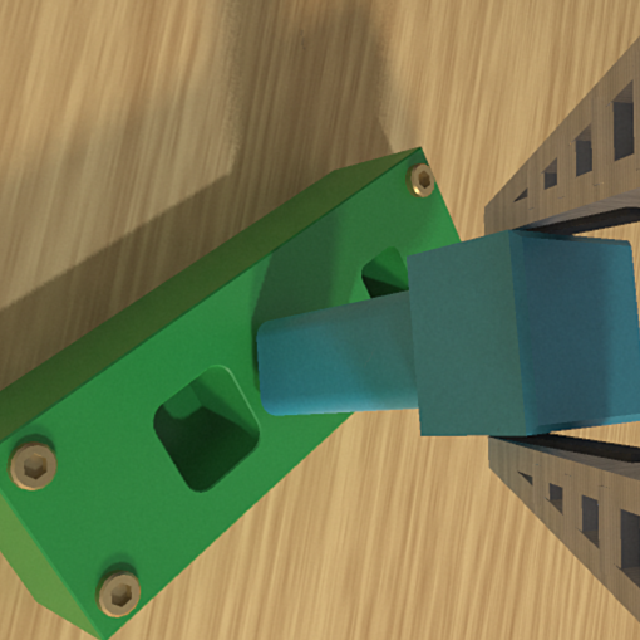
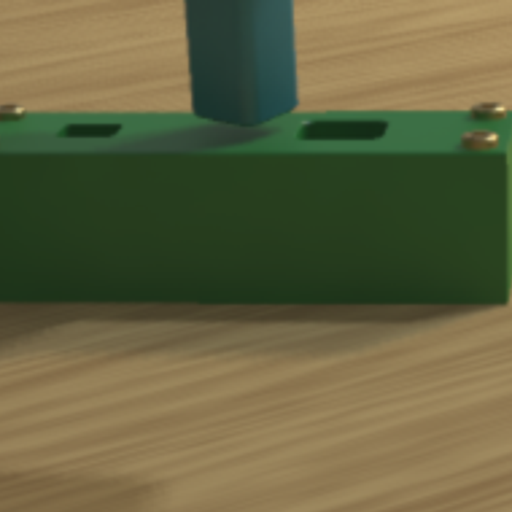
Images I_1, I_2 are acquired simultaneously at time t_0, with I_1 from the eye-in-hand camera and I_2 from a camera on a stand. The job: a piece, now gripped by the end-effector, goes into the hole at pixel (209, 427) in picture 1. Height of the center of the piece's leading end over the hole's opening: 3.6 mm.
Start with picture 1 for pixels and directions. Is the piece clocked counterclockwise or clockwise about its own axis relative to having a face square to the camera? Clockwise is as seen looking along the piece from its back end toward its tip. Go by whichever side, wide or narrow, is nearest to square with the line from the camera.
clockwise

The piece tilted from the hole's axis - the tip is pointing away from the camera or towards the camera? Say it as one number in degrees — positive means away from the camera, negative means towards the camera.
2.9

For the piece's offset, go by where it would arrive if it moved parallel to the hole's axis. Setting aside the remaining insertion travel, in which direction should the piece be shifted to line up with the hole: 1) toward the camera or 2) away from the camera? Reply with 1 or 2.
1

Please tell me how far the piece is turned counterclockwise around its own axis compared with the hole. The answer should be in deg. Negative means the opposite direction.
-31.5

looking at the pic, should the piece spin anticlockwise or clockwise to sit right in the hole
anticlockwise

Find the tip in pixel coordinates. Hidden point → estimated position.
[296, 366]

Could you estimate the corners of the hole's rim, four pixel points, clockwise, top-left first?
[146, 416], [222, 358], [266, 438], [197, 499]

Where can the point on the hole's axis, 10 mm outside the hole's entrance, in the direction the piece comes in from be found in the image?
[243, 431]

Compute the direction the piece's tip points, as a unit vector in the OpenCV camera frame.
[-0.59, 0.10, 0.80]

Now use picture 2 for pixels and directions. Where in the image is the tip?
[245, 111]

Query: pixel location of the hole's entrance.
[341, 129]

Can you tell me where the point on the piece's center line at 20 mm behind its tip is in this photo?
[238, 7]

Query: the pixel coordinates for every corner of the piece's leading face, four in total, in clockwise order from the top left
[190, 115], [240, 94], [300, 106], [250, 128]

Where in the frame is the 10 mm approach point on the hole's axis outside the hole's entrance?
[340, 77]

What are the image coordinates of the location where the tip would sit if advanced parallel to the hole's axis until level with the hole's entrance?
[246, 130]

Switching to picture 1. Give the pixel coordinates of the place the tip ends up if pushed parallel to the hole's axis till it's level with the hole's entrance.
[284, 366]
